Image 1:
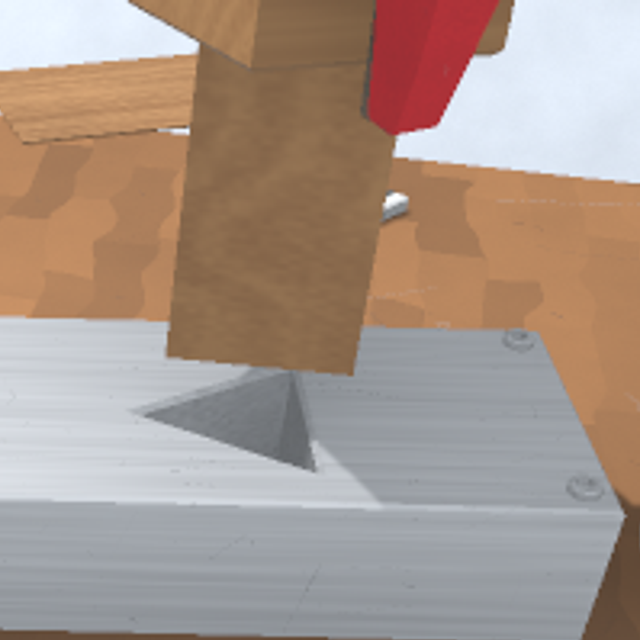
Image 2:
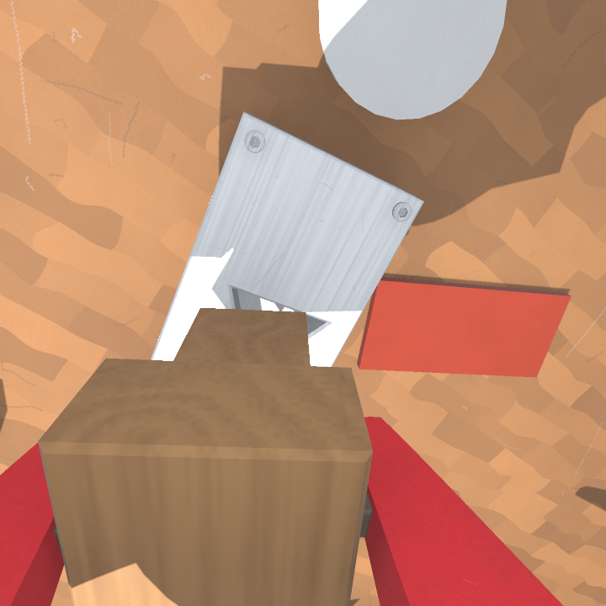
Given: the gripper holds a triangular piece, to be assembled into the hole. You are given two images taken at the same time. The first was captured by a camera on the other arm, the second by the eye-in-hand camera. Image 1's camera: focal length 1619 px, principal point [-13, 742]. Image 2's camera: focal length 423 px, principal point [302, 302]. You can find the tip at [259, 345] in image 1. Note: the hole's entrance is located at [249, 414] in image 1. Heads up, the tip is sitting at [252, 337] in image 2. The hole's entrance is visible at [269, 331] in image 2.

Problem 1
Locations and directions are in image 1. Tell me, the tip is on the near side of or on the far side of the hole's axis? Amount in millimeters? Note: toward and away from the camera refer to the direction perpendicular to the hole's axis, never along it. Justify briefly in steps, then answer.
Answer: Image 1: tip at [259, 345], hole at [249, 414]
Image 2: tip at [252, 337], hole at [269, 331]
Let g be the gap along the axis, d the offset away from image 1's camera, and s the offset to the right in image 1
s ≈ -0.1 mm
In image 1 it looks 11.8 mm out along the axis: 0.85 g + 0.52 d = 11.8
In image 2 it looks 1.2 mm out along the axis: 0.48 g - 0.55 d - 0.68 s = 1.2
Solving: g = 9.9 mm, d = 6.6 mm
Answer: far side, 6.6 mm
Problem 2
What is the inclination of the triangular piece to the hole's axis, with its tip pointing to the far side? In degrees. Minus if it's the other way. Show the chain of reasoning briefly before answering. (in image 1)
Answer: If it were straight, the triangular piece would be seen about 61° from end-on
It's seen about 67° from end-on
Its back end leans 67 - 61 = 6° to the far side, so its tip points to the near side
Answer: -6
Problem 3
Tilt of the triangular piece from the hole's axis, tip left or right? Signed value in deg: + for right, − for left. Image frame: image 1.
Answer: 1
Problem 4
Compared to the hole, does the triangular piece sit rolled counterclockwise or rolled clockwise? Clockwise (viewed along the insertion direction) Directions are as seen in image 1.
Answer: counterclockwise
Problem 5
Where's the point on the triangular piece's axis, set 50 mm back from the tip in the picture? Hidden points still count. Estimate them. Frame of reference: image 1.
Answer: [304, 39]
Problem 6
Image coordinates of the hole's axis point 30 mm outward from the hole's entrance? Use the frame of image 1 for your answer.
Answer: [274, 253]
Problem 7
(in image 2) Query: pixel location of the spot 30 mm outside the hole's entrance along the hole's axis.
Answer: [274, 384]
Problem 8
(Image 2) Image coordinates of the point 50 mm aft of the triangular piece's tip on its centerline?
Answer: [232, 450]
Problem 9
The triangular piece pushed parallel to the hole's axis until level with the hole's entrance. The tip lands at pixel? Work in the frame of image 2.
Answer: [252, 322]
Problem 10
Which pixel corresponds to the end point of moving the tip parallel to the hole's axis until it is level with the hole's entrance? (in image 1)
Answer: [251, 394]
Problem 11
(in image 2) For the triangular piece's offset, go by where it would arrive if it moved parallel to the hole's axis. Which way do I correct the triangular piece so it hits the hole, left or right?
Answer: right
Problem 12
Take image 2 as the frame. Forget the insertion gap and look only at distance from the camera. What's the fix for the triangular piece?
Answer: Move it away from the camera.
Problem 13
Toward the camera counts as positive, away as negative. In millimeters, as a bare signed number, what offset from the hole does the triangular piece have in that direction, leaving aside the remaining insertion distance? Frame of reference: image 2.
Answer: 3.9
